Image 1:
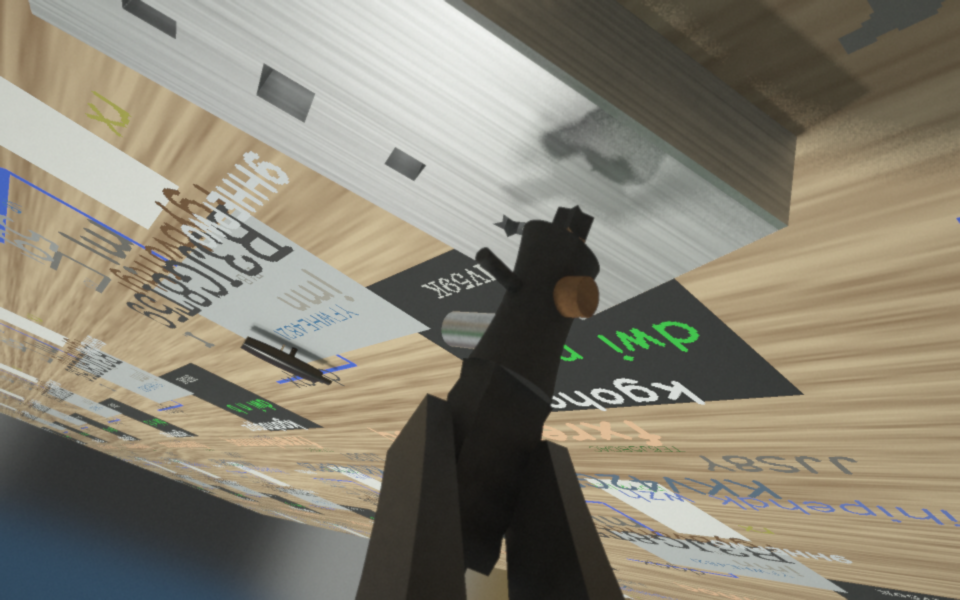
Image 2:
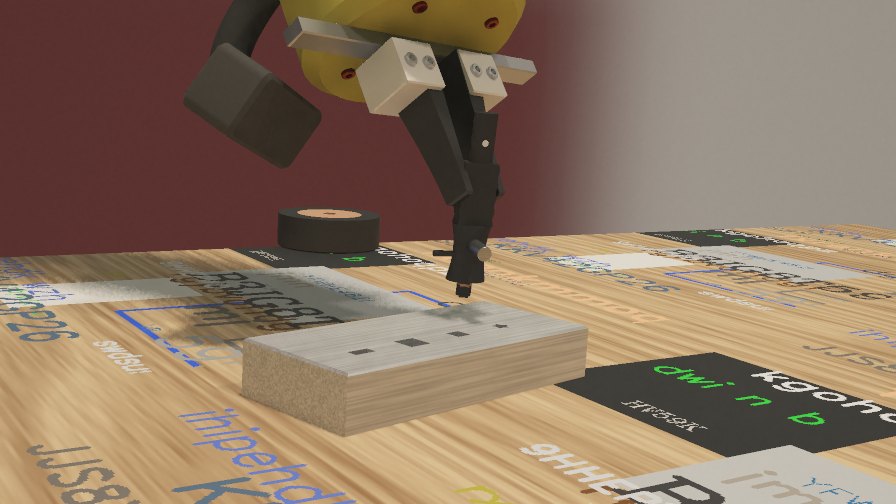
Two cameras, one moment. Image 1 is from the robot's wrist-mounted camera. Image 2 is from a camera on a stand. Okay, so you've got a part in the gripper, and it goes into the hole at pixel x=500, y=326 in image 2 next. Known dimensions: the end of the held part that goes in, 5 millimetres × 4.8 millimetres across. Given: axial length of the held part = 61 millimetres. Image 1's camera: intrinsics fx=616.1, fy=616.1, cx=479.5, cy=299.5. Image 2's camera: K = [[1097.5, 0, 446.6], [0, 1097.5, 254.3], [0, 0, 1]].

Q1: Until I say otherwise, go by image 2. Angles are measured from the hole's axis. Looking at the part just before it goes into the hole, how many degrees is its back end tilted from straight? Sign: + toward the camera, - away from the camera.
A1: +6°
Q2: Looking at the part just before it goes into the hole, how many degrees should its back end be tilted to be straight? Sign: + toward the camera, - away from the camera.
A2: -6°
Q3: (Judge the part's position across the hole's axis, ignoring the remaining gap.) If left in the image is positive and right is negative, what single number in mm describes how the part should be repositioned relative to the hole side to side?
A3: -12.9 mm
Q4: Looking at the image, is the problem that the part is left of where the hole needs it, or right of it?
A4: It's left of it.
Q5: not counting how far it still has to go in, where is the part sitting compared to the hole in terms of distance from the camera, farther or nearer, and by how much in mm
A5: farther, 13.6 mm
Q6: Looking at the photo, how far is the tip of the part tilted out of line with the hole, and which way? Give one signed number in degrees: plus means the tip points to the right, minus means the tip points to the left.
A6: -4°
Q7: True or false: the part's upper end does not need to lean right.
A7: true
